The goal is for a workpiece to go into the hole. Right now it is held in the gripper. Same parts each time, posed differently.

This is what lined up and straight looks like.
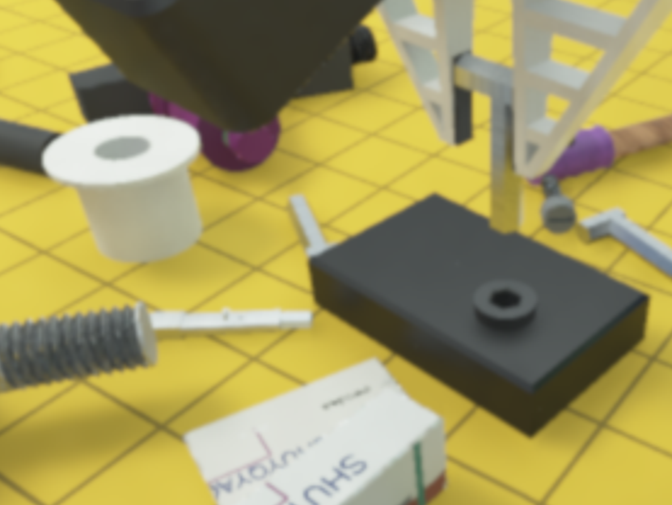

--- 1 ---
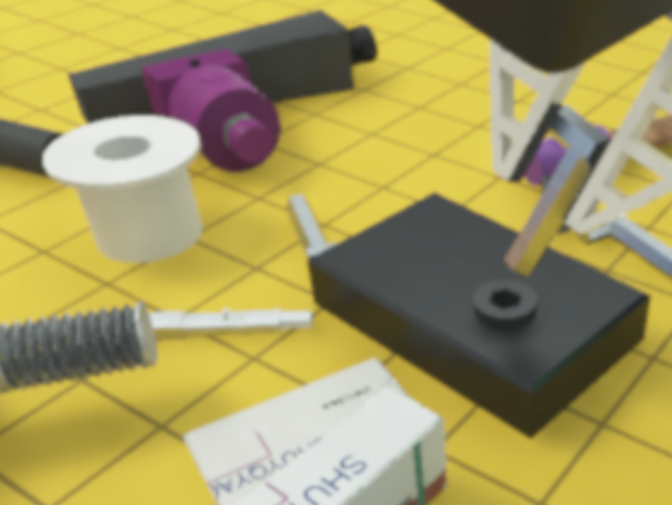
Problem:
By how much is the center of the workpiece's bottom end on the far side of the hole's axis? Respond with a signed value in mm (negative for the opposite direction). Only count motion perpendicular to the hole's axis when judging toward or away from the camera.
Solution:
-2.0

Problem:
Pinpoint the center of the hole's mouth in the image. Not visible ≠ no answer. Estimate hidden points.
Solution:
(505, 298)

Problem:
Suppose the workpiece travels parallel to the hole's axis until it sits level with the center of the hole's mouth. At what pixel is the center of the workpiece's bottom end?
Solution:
(516, 303)
